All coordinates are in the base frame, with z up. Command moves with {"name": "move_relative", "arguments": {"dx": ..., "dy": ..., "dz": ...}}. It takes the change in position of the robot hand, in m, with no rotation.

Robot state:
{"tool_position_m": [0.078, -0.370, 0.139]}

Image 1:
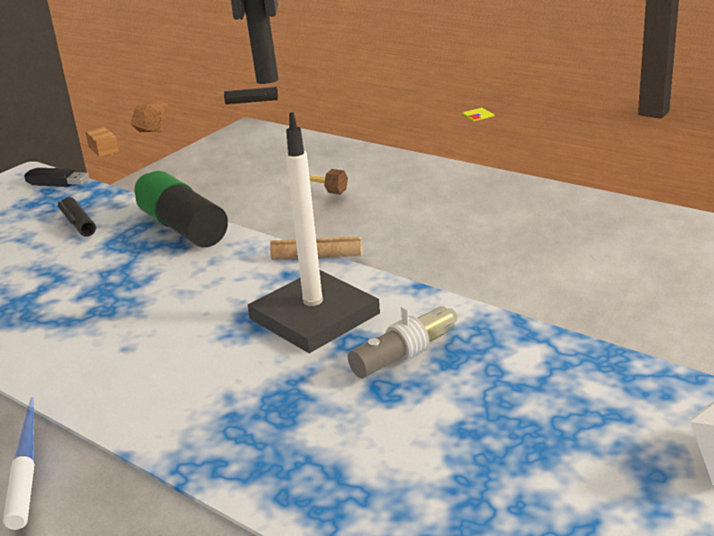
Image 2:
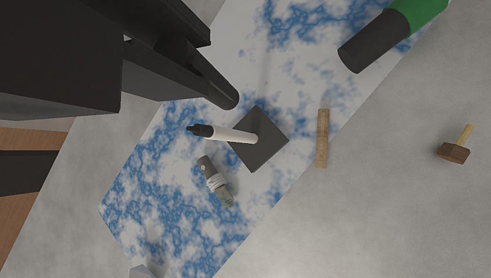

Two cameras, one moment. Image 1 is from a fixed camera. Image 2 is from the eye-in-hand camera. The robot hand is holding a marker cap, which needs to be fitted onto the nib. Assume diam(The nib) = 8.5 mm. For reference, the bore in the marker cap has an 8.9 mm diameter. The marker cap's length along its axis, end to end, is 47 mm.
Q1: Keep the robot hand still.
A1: {"name": "move_relative", "arguments": {"dx": 0.000, "dy": 0.000, "dz": 0.000}}
